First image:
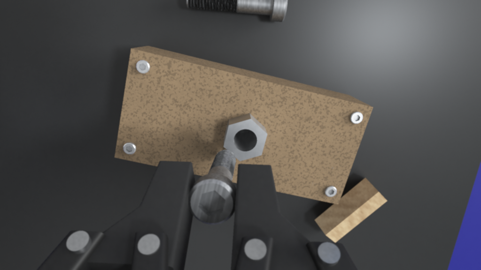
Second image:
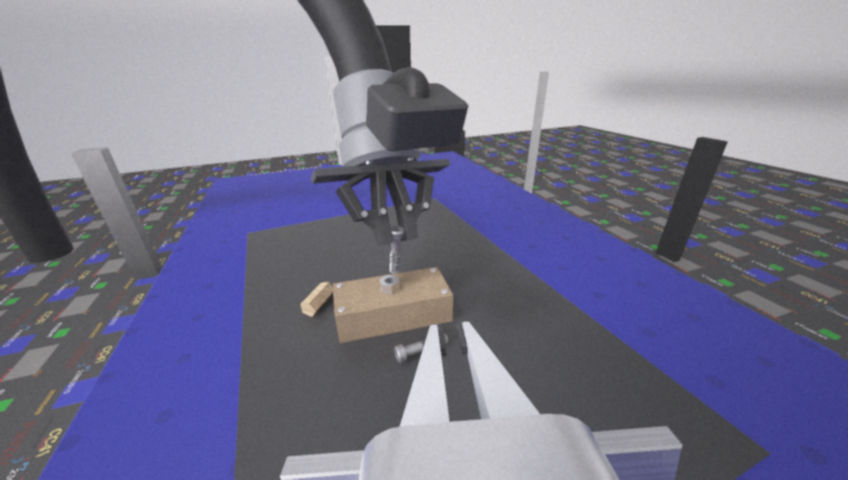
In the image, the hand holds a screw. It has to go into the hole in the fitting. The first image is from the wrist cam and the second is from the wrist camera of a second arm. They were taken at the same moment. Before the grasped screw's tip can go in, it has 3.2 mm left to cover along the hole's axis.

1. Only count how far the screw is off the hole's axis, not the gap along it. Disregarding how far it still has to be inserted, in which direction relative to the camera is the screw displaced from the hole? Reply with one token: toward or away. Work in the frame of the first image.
away
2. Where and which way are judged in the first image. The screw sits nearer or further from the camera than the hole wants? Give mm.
Further, 6.0 mm.
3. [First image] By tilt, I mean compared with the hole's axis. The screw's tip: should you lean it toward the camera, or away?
toward
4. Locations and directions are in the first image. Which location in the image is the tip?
(225, 159)
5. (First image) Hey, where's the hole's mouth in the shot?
(245, 140)
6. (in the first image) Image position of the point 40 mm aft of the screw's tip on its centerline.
(212, 201)
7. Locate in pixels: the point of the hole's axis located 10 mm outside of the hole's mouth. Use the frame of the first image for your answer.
(246, 149)
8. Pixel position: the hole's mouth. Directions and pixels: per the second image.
(389, 280)
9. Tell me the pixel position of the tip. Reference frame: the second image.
(394, 271)
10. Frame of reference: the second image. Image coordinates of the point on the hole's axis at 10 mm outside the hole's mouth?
(388, 270)
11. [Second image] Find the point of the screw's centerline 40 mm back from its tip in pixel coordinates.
(396, 230)
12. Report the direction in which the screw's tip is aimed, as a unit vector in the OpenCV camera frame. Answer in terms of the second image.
[-0.08, 0.86, 0.51]
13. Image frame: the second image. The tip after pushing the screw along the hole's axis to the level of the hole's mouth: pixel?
(394, 274)
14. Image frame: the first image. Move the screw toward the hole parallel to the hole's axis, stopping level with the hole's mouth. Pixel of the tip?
(225, 156)
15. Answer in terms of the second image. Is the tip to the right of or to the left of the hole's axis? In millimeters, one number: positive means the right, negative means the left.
4.6
